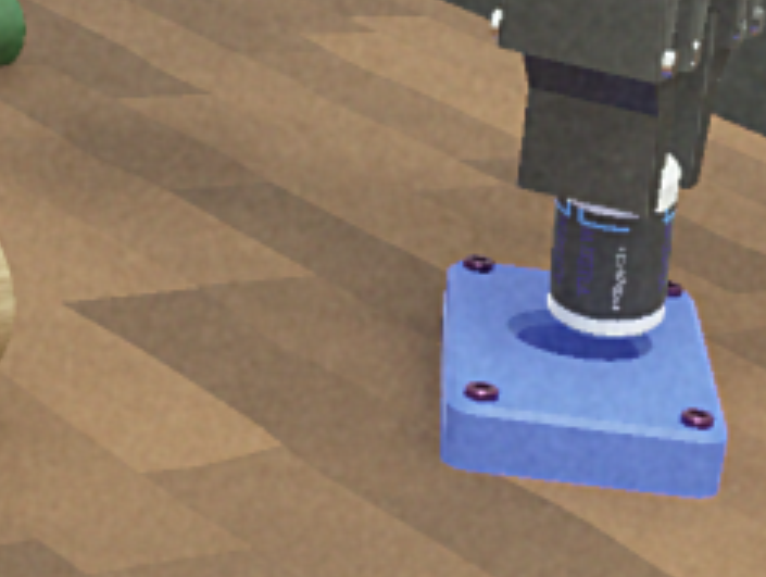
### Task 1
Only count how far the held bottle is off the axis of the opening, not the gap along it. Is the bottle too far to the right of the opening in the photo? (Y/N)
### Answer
Y
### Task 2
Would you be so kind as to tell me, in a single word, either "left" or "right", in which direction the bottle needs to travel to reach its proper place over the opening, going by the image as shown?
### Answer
left
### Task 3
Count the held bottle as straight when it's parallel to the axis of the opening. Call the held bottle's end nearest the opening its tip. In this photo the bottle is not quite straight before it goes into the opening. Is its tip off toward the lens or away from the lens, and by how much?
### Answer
Away from the lens, 11°
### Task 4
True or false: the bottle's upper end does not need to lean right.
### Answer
false
